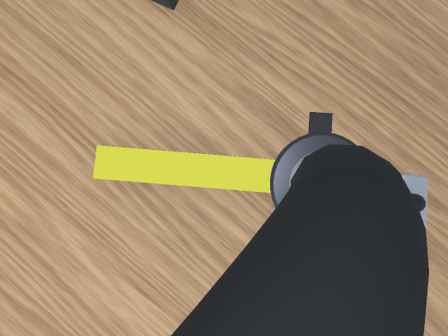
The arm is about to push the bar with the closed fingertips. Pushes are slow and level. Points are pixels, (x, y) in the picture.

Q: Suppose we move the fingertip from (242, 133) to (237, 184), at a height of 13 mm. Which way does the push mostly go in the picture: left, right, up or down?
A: down

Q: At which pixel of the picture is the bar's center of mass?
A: (194, 169)

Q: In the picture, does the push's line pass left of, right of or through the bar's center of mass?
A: Right of it

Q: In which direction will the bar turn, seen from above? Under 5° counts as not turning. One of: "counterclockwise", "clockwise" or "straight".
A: clockwise
